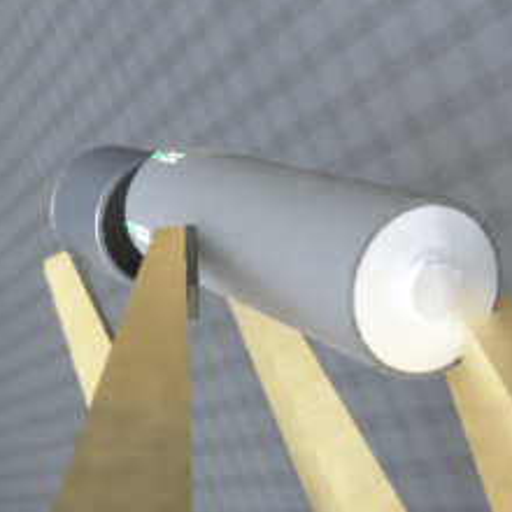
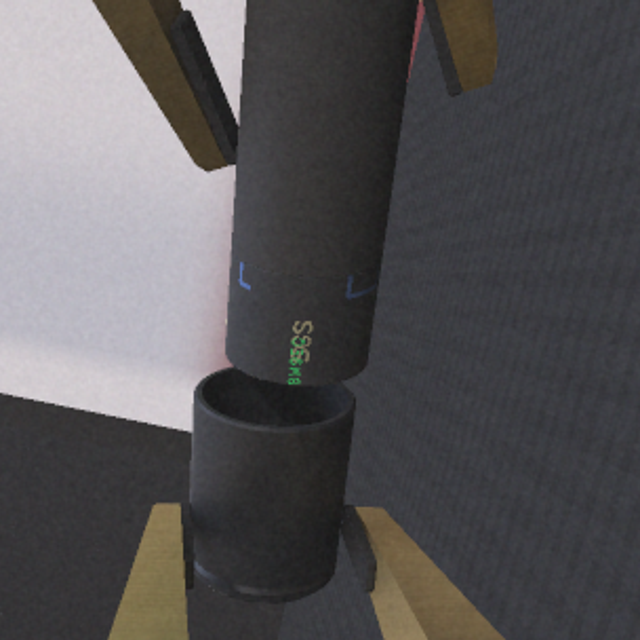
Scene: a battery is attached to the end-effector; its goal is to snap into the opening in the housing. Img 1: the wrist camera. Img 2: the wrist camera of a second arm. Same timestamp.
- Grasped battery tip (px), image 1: [183, 207]
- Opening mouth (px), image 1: [162, 224]
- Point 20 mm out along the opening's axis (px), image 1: [208, 238]
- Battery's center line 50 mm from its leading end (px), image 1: [336, 258]
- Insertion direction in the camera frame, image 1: [-0.37, -0.12, 0.92]
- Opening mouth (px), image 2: [274, 394]
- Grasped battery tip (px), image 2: [295, 356]
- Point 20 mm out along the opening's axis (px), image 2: [285, 261]
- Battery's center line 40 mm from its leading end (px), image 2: [324, 66]
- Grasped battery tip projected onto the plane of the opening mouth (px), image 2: [292, 387]
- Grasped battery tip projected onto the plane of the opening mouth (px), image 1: [172, 204]

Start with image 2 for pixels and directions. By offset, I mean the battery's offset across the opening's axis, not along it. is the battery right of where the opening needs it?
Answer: yes

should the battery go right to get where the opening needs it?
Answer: no

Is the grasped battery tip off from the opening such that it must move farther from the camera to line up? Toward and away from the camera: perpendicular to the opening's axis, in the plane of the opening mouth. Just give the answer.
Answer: No

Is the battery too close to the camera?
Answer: No.

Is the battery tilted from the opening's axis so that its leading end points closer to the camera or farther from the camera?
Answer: Farther

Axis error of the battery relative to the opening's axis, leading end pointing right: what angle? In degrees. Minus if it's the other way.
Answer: -1
